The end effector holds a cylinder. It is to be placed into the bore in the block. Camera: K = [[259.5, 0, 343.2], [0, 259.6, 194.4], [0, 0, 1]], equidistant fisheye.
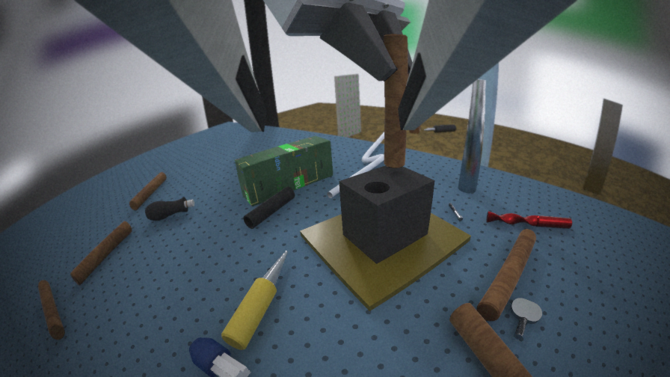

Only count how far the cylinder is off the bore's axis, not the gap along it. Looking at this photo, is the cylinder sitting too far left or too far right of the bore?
It's sitting too far right.
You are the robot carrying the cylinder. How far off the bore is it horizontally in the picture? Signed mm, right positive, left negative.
+11.1 mm
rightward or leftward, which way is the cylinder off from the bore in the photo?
rightward
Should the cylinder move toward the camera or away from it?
toward
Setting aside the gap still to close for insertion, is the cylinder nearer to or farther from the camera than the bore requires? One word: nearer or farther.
farther
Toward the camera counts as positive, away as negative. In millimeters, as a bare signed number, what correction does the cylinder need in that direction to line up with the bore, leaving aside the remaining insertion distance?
25.2
